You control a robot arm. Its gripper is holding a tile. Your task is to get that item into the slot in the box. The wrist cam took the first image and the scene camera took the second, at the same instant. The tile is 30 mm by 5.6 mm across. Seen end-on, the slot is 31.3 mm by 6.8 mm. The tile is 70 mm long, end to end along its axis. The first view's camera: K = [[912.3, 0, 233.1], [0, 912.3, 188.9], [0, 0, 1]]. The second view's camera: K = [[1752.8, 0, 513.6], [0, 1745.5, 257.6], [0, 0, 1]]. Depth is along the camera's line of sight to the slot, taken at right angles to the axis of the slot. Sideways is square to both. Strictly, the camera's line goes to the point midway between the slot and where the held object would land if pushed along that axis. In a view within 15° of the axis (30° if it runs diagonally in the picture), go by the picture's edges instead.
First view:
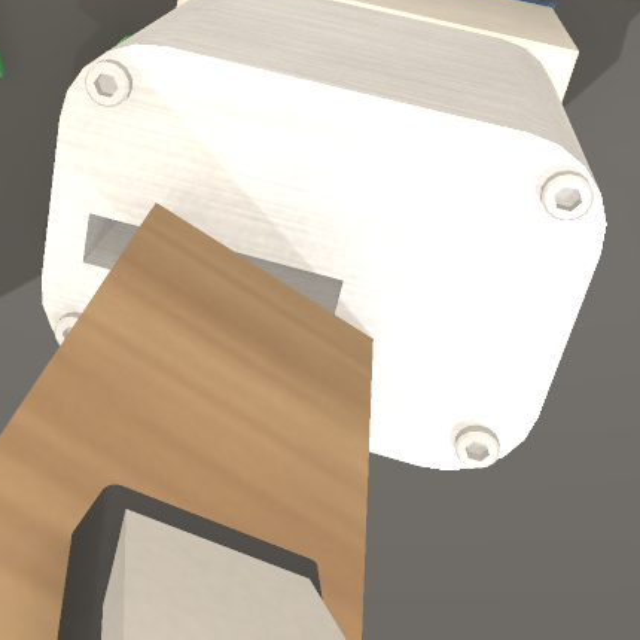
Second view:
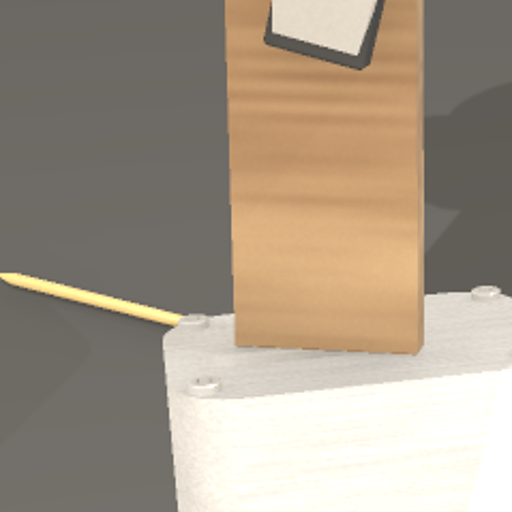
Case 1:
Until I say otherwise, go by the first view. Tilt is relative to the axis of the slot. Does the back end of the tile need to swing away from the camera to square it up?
Yes

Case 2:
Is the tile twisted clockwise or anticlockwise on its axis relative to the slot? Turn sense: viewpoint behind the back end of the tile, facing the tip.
Clockwise

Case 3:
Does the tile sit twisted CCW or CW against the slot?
It sits twisted 20.5° CW.

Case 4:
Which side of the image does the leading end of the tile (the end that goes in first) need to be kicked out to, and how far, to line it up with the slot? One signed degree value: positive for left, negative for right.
-2.5°
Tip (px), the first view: [253, 287]
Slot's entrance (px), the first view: [209, 271]
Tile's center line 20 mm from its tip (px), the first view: [224, 379]
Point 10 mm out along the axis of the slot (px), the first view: [187, 310]
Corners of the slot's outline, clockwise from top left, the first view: [89, 213], [343, 280], [330, 330], [82, 262]
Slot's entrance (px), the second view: [295, 353]
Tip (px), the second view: [329, 345]
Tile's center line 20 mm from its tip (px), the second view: [327, 226]
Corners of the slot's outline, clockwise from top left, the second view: [196, 357], [387, 337], [394, 350], [198, 370]
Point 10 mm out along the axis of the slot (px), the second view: [291, 295]
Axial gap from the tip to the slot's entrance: 1 mm
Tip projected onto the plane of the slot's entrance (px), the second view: [330, 350]
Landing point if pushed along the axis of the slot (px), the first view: [254, 284]

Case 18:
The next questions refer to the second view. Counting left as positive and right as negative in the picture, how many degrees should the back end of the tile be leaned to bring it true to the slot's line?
2.7°

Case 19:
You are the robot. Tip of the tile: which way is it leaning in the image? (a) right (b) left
b

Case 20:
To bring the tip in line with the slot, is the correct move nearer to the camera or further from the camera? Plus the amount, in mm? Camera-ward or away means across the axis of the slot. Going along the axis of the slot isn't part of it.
0 mm
